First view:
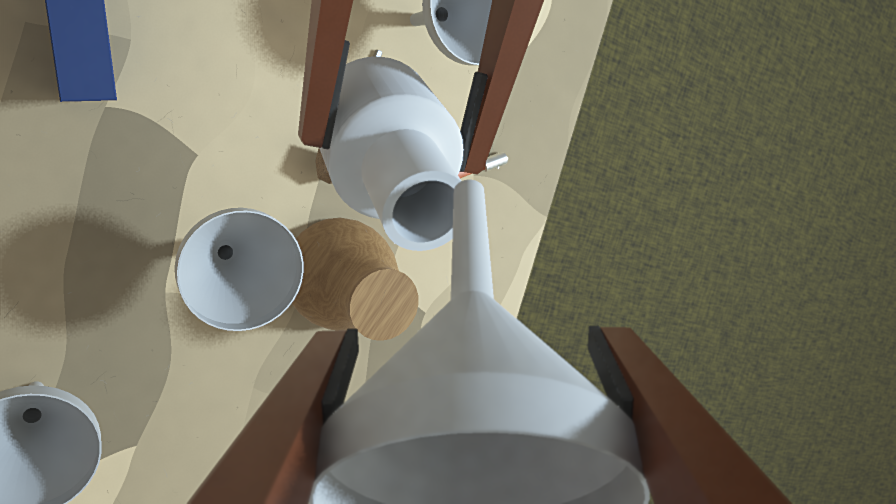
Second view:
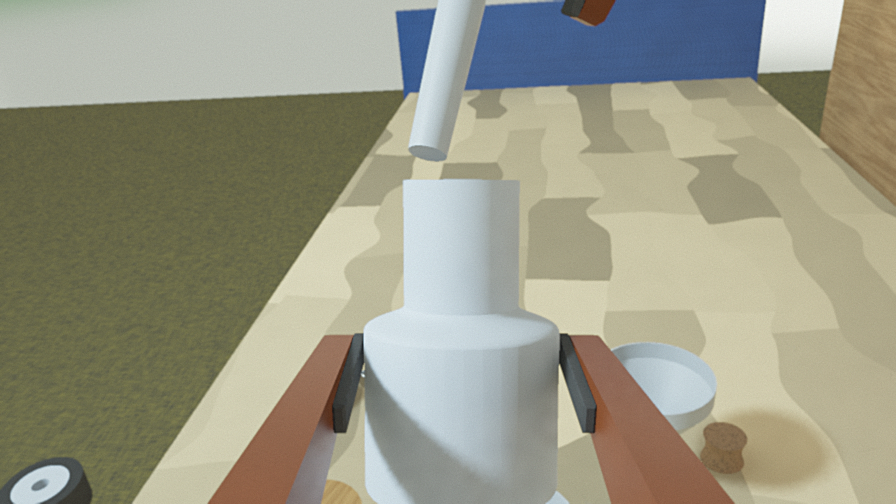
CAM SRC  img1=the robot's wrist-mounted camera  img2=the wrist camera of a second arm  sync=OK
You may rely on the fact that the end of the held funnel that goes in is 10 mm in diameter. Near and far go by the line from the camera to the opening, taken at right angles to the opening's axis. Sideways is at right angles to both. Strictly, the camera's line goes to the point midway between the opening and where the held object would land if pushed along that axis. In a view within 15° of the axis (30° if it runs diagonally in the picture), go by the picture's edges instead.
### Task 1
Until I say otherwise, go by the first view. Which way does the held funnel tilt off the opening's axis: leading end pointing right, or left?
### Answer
Right
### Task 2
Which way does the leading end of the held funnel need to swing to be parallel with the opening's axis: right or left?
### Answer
Left
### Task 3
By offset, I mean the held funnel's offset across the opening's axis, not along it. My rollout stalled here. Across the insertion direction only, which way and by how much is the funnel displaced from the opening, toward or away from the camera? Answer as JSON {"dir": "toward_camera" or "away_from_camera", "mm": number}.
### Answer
{"dir": "toward_camera", "mm": 2.4}
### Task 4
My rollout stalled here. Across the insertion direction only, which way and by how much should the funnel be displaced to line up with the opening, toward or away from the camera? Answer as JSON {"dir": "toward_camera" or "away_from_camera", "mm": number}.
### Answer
{"dir": "away_from_camera", "mm": 2.4}
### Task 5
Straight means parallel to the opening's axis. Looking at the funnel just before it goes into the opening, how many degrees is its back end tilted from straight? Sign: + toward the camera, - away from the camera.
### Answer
-5°
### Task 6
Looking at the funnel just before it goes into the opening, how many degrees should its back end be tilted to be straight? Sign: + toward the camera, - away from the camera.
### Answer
+5°
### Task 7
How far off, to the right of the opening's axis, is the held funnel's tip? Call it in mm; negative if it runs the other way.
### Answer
12.6
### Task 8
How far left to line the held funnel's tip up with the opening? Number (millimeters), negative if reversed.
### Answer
12.6
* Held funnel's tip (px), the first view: (468, 190)
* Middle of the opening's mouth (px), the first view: (427, 212)
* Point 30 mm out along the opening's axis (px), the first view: (462, 274)
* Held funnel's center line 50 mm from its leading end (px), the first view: (473, 350)
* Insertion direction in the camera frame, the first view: [-0.30, -0.54, 0.78]
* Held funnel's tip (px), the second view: (427, 153)
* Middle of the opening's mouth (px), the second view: (461, 180)
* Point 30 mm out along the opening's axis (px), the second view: (461, 38)
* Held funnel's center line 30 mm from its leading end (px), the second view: (457, 22)
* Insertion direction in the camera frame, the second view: [0.00, 1.00, 0.09]
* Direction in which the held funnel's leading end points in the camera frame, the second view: [-0.20, 0.95, -0.23]
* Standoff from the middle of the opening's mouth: 5.2 mm
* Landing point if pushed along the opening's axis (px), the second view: (427, 179)
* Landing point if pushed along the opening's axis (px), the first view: (462, 181)
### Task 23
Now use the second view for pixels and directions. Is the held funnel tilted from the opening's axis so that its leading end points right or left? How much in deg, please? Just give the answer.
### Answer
Left, 12°
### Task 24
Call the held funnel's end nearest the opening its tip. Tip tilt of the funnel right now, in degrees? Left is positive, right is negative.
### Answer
+12°
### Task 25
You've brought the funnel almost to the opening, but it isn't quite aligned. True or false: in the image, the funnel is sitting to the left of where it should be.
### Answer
True
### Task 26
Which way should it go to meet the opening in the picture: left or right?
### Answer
Right
